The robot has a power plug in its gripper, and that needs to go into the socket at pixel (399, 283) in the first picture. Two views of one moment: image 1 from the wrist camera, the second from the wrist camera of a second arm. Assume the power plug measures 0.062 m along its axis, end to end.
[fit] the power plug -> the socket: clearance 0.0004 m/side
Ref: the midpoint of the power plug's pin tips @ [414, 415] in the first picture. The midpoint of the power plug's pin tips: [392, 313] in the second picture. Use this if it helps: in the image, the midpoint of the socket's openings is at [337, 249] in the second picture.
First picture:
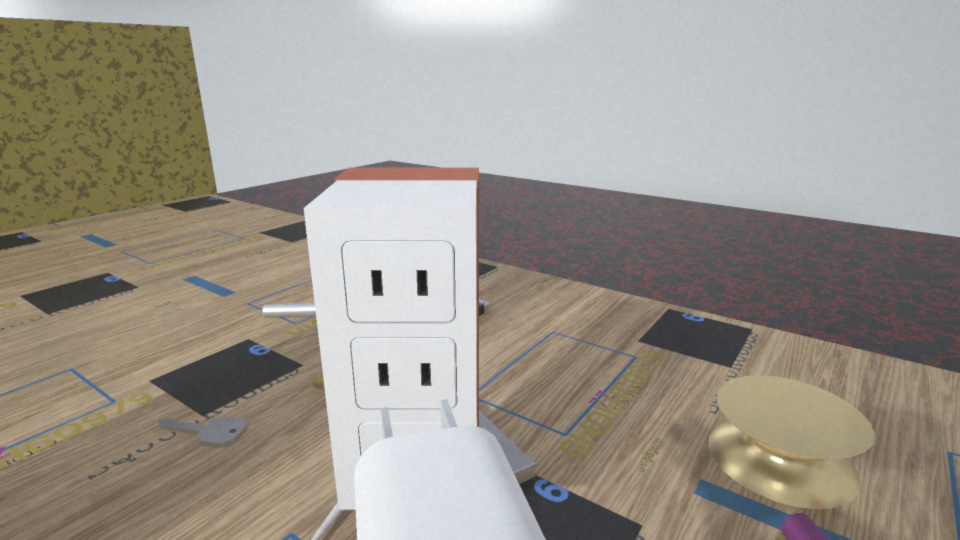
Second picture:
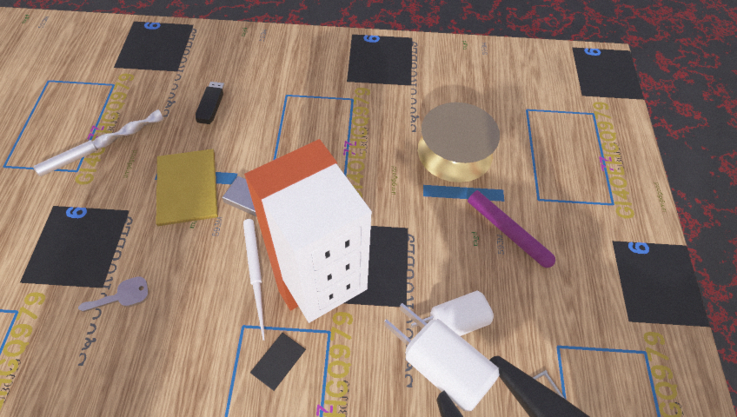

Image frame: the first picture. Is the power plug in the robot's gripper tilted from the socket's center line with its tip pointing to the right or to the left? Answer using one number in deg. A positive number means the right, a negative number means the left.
-13
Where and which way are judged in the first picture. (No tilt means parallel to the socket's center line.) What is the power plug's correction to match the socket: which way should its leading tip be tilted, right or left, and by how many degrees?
Right, 13 degrees
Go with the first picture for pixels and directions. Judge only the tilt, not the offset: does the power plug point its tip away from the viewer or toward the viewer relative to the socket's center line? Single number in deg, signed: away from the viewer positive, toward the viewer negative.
7
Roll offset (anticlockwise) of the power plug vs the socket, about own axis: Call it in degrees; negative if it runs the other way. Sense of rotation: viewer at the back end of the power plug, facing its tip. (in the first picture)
0
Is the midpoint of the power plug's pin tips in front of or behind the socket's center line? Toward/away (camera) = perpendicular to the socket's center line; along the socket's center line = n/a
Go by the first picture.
Behind
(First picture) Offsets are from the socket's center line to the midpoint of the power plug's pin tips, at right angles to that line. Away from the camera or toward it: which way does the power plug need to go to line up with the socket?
toward
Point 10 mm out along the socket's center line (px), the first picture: [394, 297]
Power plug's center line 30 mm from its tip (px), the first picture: [439, 512]
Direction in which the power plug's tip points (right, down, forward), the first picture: [-0.25, -0.29, 0.93]
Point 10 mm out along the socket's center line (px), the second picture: [346, 263]
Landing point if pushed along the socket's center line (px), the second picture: [350, 252]
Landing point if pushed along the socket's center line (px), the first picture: [431, 324]
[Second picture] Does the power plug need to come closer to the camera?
Yes.
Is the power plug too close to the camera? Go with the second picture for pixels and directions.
No.
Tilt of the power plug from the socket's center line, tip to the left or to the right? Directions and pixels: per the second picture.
Left
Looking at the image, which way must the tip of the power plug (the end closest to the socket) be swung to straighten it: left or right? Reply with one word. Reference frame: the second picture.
right
